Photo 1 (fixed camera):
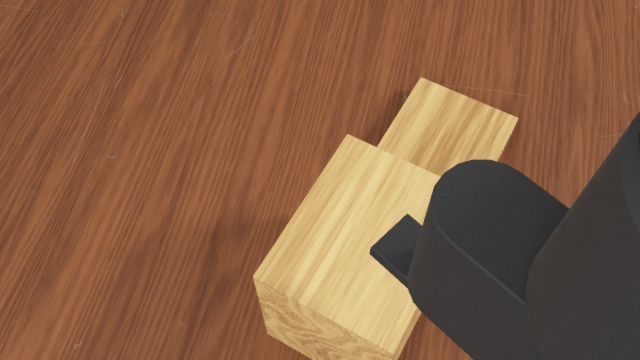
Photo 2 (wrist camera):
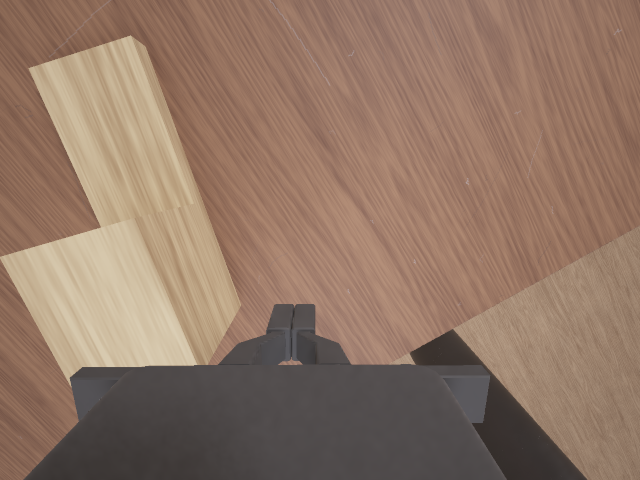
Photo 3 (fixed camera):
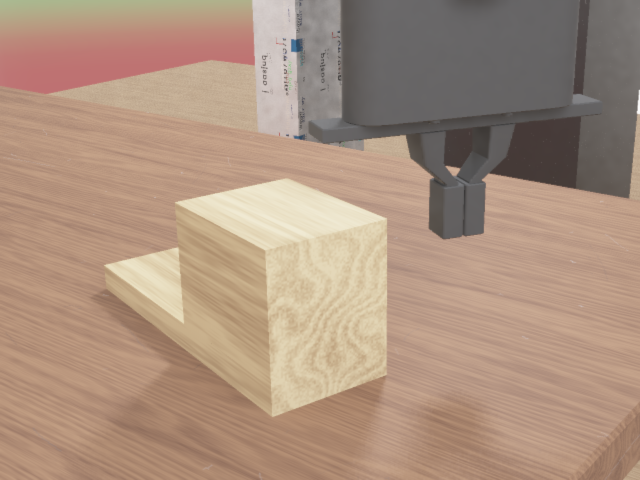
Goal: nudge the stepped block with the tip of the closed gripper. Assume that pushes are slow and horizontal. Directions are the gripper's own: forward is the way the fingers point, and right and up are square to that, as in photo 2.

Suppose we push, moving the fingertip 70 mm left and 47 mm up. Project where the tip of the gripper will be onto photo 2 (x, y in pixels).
(141, 225)

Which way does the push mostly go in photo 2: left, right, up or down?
left

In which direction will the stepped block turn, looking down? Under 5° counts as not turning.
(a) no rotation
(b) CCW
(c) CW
b
